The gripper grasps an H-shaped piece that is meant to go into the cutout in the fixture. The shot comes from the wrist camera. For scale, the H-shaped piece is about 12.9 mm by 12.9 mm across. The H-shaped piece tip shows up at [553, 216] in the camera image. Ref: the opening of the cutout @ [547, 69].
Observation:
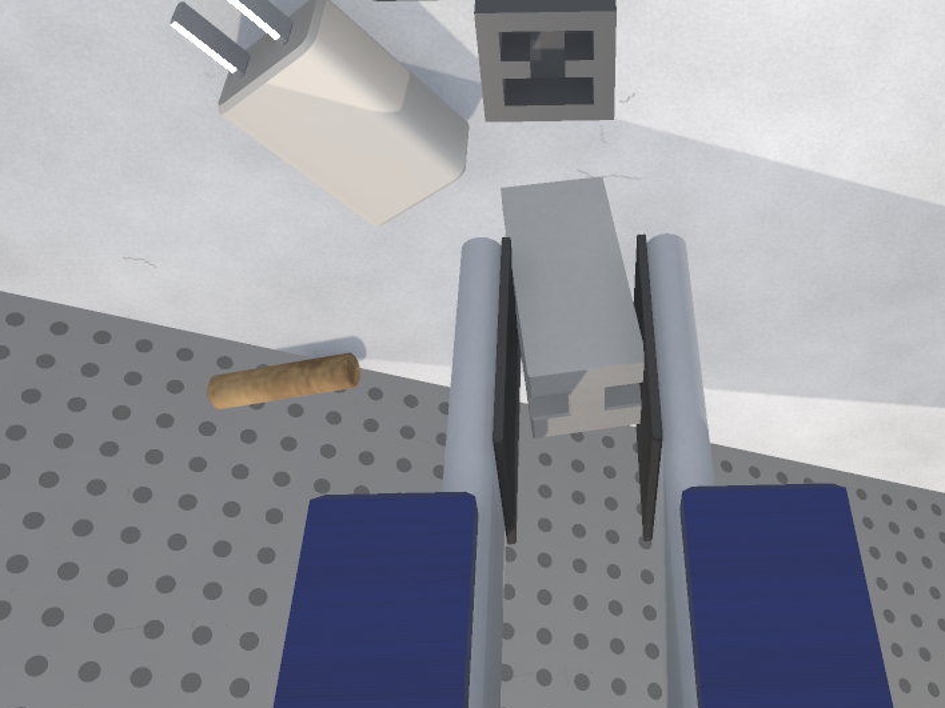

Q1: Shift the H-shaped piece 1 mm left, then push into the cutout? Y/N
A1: No. Swing the H-shaped piece's back end 7.7° left, pivoting on its leading end. Then make that move, and push it straight in.

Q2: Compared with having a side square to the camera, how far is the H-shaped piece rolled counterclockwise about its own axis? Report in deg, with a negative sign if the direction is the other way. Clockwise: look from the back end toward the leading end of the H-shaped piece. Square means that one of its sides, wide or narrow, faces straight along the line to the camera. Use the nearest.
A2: -5.7

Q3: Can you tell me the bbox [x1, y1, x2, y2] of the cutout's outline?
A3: [499, 30, 593, 105]

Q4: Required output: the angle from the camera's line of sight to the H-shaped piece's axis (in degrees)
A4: 46.6

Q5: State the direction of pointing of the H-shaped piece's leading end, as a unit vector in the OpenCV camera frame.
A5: [-0.16, -0.74, 0.65]

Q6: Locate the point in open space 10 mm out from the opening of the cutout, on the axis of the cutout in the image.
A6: [547, 112]

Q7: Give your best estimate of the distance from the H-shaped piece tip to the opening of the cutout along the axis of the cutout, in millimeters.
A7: 31

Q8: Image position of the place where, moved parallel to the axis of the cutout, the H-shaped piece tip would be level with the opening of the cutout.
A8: [552, 69]
